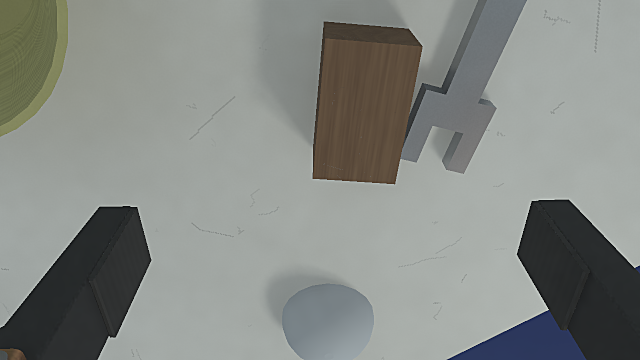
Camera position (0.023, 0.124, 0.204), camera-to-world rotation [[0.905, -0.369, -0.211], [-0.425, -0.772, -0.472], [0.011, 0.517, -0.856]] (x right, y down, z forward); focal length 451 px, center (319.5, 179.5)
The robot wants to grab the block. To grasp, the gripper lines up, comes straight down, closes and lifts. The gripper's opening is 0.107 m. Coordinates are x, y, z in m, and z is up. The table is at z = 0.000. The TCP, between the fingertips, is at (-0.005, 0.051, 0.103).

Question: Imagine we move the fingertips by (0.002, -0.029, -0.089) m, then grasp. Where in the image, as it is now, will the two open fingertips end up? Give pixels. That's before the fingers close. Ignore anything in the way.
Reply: (245, 160) and (467, 157)

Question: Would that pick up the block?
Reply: Yes

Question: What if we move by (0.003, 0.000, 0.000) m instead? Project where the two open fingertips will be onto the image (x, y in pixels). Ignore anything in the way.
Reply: (155, 229) and (535, 223)

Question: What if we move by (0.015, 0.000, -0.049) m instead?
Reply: (221, 137) and (510, 133)

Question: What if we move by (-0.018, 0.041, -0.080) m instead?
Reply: (109, 53) and (376, 49)

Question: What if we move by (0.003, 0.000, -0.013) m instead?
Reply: (167, 204) and (517, 198)

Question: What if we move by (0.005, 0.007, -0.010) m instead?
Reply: (153, 189) and (520, 184)

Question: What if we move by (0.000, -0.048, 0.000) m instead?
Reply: (232, 336) and (553, 331)

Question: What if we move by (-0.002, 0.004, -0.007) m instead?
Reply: (139, 209) and (505, 204)

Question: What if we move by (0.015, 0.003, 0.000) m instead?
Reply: (182, 208) and (574, 202)
